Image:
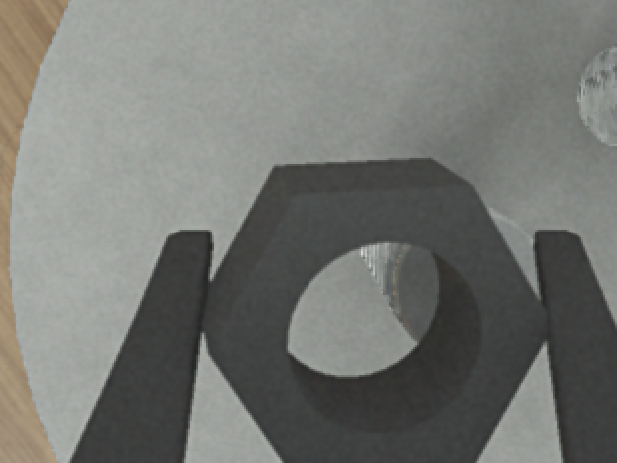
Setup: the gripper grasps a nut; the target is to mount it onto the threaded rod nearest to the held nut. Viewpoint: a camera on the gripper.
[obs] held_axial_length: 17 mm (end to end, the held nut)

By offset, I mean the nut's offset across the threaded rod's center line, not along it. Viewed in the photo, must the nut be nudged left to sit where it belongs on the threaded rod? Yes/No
No

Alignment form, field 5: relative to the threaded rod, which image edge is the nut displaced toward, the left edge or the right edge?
Left edge

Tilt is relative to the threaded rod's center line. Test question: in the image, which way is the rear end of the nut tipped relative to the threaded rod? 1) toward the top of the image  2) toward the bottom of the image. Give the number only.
2

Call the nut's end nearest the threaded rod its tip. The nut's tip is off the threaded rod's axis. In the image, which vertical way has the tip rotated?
Up

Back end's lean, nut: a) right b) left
a
